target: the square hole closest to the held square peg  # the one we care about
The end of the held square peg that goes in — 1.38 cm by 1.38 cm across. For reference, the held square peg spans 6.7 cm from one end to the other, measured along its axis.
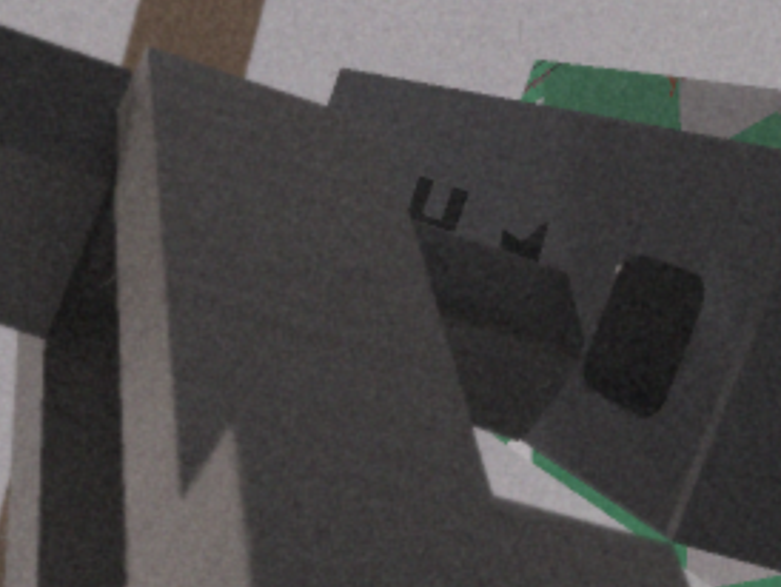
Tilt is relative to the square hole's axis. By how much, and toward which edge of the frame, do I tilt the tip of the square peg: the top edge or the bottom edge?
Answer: 2° toward the top edge

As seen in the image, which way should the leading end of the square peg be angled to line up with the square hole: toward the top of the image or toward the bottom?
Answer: top

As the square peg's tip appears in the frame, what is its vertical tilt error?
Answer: Tip tilted down

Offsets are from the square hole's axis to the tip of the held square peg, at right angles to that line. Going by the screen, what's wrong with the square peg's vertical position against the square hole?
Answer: It's low

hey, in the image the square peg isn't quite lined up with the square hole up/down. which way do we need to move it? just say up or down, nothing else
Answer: up

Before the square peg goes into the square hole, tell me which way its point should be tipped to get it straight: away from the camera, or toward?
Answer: Away

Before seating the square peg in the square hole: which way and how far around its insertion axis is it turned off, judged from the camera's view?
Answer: clockwise 30°

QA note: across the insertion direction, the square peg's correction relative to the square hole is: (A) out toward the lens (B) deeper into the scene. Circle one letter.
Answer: B

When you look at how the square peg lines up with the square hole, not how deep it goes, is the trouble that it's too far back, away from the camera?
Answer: No
